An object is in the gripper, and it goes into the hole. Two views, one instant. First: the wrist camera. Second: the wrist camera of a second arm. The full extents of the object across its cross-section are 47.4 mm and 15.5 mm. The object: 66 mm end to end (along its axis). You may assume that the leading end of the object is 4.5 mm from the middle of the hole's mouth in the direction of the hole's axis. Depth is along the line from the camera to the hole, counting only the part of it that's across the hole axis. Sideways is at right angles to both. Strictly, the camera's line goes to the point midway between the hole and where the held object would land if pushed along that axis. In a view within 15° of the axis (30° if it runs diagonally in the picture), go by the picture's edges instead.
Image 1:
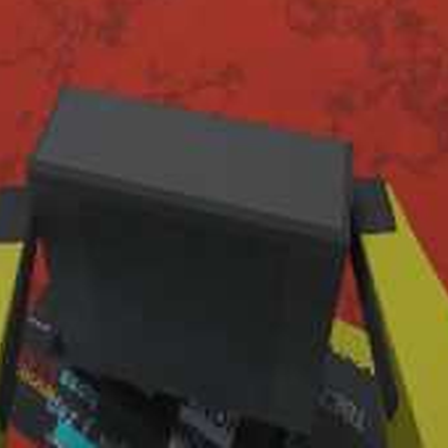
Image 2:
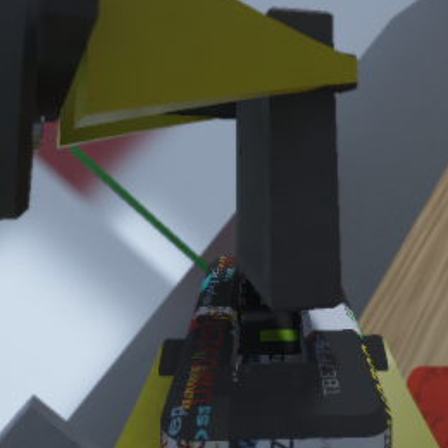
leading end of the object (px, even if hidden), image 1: (193, 354)
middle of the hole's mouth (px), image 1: (182, 376)
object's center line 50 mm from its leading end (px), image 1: (191, 212)
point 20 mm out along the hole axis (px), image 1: (199, 340)
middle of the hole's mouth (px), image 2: (268, 301)
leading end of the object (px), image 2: (279, 284)
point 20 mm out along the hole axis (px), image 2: (267, 225)
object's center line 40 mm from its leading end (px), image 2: (277, 131)
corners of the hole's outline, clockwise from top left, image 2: (242, 264), (293, 263), (309, 357), (229, 358)
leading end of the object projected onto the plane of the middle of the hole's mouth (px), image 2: (279, 301)
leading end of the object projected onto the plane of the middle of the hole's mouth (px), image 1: (189, 361)
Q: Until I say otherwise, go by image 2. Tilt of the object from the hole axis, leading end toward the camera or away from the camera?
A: toward
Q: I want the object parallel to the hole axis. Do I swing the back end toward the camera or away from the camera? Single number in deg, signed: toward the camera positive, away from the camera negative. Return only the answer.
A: 10.9
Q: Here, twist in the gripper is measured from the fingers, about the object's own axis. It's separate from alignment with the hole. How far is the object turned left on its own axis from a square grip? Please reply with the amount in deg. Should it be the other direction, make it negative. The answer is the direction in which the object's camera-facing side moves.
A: 14.6
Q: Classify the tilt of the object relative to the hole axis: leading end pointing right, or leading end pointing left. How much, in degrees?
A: left, 0.1°
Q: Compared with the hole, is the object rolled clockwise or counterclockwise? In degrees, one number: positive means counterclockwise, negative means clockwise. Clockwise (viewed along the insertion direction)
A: 12.6
